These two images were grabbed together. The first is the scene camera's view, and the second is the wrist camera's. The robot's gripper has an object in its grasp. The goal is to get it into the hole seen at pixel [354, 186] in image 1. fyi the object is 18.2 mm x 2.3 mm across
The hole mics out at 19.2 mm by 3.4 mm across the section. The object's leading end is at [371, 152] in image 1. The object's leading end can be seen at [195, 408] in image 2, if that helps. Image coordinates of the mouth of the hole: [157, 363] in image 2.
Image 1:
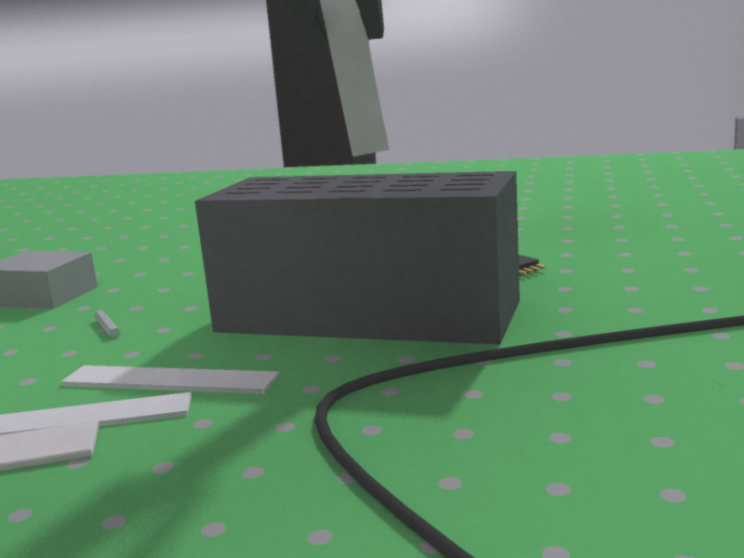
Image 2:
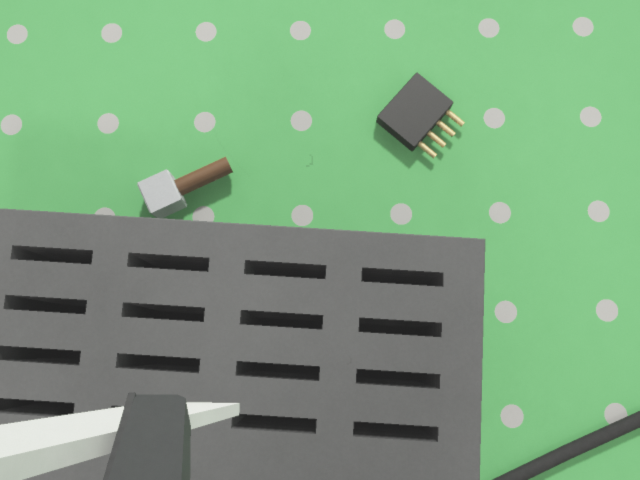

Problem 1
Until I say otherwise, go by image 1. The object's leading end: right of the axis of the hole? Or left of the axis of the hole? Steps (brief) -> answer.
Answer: Tip at [371, 152], hole at [354, 186]
Gap along the axis ≈ 17.5 mm
Pushed straight in, it lands at [374, 189]
Its miss has a component of 19.5 px right
Scale that way ≈ 2.06 px/mm
Offset = 19.5 / 2.06 = 9.5 mm
Final answer: Right
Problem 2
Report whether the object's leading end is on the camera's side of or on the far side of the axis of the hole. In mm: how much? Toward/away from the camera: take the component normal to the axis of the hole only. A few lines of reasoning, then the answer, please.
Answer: Image 1: tip at [371, 152], hole at [354, 186]
Image 2: tip at [195, 408], hole at [157, 363]
Let g be the gap along the axis, d the offset away from image 1's camera, and s the offset to the right in image 1
s ≈ 9.5 mm
In image 1 it looks 15.1 mm out along the axis: 0.98 g + 0.18 d = 15.1
In image 2 it looks 9.6 mm across the axis (down is positive): -0.98 d - 0.18 s = 9.6
Solving: g = 17.5 mm, d = -11.5 mm
Final answer: 11.5 mm to the camera's side
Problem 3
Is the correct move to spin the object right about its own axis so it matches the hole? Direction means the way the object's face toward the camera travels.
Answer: No
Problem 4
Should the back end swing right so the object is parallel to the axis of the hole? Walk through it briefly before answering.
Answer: Tip at [371, 152]
50 mm back along its center line: [349, 45]
If it were straight, that would be at [363, 43]
The difference has a component of 13.8 px left
At about 2.18 px/mm, that's 13.8 / 2.18 = 6.3 mm
Its back end leans asin(6.3 / 50) = 7° that way, so its tip points right
Final answer: Yes
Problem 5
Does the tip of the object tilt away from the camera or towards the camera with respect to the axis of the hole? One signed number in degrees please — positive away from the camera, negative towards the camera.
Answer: -3
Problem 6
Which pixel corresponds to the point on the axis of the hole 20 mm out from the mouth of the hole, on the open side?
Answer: [351, 145]
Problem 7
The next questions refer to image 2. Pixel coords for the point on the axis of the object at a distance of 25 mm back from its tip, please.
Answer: [147, 418]
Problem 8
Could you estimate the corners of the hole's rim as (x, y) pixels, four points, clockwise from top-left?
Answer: [117, 353], [200, 358], [199, 373], [115, 367]
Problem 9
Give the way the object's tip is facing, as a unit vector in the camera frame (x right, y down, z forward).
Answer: [0.14, 0.18, 0.97]
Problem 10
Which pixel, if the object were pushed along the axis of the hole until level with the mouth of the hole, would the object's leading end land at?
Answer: [209, 401]
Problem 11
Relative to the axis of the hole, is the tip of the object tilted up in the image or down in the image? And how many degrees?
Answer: 1 degree down
